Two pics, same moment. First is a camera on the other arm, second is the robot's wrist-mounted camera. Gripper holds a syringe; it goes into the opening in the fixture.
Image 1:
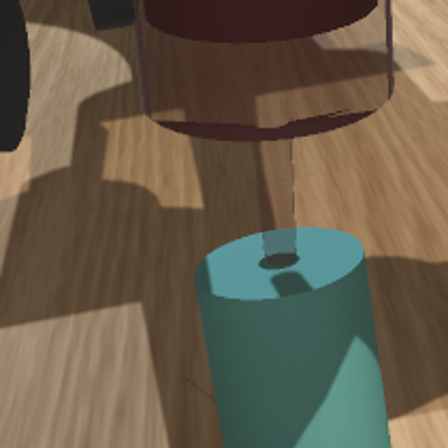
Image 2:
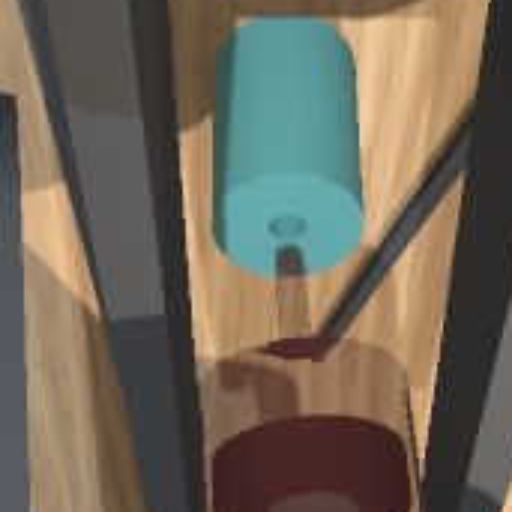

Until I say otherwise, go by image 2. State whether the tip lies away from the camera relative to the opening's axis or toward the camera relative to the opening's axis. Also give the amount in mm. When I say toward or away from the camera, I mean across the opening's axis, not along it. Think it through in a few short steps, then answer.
Image 2: tip at [288, 255], opening at [287, 227]
Image 1: tip at [280, 258], opening at [279, 261]
Let g be the gap along the axis, d the offset away from image 2's camera, and s the offset to the right in image 2
s ≈ 0.0 mm
In image 2 it looks 3.2 mm out along the axis: 0.75 g + 0.66 d = 3.2
In image 1 it looks 0.3 mm out along the axis: 0.92 g - 0.39 d + 0.03 s = 0.3
Solving: g = 1.6 mm, d = 3.0 mm
Final answer: away, 3.0 mm
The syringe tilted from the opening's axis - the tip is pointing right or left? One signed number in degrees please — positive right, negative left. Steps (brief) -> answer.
Tip at [288, 255]
20 mm back along its center line: [303, 409]
If it were straight, that would be at [291, 399]
The difference has a component of 11.8 px right
At about 9.18 px/mm, that's 11.8 / 9.18 = 1.3 mm
Its back end leans asin(1.3 / 20) = 4° that way, so its tip points left
Final answer: -4
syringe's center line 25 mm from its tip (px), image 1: [263, 16]
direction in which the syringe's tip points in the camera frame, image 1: [0.05, 0.93, 0.36]
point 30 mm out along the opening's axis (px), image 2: [292, 449]
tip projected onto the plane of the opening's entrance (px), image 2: [288, 245]
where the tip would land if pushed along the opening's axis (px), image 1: [282, 272]
